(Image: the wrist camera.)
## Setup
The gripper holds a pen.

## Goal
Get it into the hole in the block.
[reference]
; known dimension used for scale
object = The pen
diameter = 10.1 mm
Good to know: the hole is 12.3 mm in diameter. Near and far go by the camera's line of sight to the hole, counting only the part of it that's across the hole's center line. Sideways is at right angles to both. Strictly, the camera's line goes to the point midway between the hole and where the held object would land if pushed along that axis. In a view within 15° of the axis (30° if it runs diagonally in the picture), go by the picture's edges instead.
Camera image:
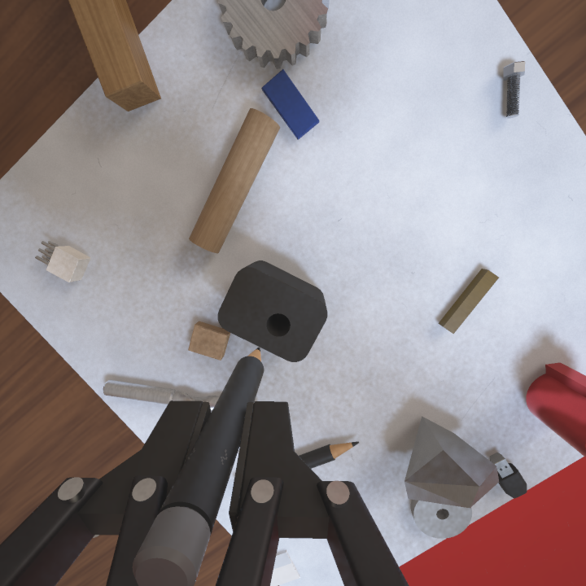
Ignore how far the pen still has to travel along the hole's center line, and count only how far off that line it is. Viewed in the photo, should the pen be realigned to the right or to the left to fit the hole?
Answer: Right

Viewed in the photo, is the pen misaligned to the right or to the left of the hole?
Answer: Left

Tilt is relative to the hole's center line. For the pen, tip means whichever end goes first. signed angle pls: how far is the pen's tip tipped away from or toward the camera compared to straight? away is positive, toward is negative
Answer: -3°

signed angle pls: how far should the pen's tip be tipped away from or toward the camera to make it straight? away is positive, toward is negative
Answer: +3°

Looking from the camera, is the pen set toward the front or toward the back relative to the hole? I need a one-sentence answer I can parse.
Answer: It is set toward the back.
